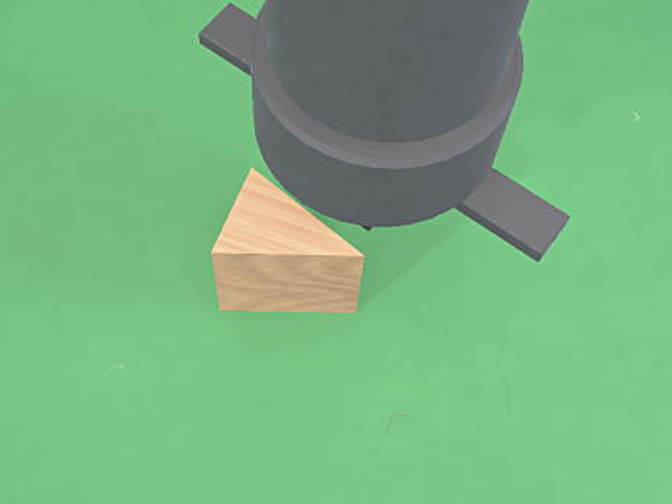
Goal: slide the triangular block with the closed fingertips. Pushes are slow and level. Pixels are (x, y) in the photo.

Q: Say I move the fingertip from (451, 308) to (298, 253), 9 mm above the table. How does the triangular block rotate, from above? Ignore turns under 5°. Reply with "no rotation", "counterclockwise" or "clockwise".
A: no rotation
